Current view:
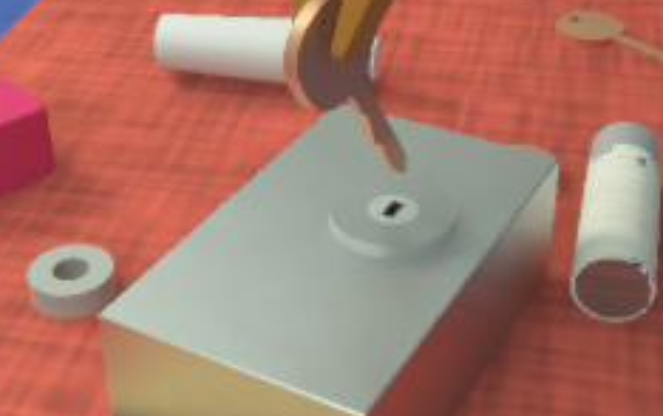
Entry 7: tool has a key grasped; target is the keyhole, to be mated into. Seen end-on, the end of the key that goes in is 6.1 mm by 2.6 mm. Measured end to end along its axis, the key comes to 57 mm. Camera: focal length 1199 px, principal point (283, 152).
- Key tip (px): (399, 170)
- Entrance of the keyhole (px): (393, 209)
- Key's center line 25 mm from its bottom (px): (363, 107)
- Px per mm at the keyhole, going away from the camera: 2.3
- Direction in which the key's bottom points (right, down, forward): [0.39, 0.56, 0.73]
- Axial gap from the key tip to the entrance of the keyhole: 9.2 mm
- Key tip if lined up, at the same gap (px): (393, 176)
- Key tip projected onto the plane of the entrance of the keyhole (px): (399, 203)
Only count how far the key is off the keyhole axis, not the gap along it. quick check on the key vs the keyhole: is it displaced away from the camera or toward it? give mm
away from the camera, 2.7 mm
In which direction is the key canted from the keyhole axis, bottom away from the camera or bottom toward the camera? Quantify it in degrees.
23 deg away
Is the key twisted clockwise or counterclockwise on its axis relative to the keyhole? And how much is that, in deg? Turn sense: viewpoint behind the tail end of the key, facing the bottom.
Unclear from this view: probably between 25 deg clockwise and 22 deg counterclockwise. I'd look again from closer, or from another side.
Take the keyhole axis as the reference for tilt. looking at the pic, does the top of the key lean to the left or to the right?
left
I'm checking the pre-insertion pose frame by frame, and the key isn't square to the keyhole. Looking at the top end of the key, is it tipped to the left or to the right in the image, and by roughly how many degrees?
To the left, about 19°
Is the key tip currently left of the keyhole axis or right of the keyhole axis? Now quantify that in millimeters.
1.4 mm right
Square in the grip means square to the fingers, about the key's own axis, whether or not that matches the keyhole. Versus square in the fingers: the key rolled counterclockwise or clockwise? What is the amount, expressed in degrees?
Can't tell exactly from this view: probably between 25 deg clockwise and 22 deg counterclockwise. I'd look again from closer, or from another side.
